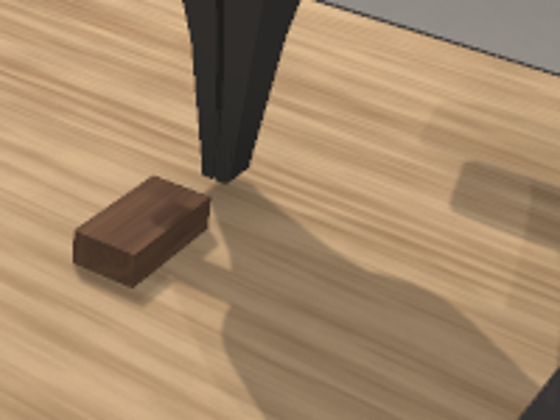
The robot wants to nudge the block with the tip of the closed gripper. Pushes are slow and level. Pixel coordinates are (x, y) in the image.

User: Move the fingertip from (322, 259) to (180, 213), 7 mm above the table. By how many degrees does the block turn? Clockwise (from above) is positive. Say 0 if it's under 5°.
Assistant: -22
